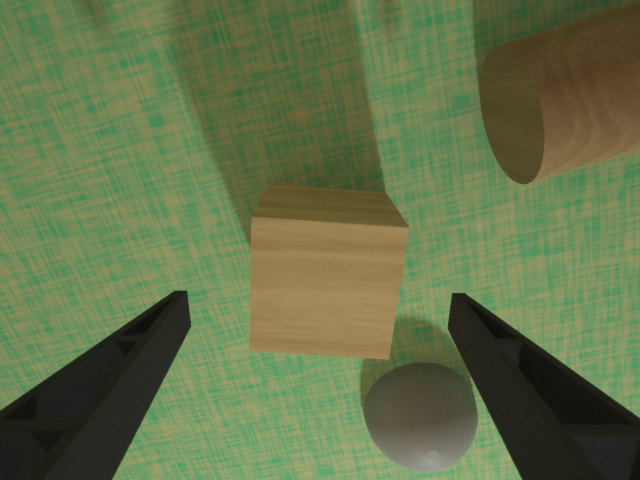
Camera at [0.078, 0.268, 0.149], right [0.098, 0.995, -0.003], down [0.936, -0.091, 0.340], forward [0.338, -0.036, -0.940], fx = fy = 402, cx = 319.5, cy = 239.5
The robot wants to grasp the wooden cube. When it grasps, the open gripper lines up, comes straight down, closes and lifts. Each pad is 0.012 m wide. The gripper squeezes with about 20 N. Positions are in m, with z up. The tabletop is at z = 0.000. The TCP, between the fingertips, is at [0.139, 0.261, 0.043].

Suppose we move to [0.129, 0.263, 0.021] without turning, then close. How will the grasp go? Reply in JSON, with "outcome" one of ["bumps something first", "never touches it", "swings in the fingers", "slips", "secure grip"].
{"outcome": "secure grip"}

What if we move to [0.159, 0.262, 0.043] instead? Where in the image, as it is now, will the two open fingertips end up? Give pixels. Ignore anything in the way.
[204, 365] and [450, 367]

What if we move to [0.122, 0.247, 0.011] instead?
[169, 227] and [385, 229]

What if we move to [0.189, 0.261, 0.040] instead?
[221, 433] and [445, 435]

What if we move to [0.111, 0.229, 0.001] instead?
[124, 195] and [331, 197]
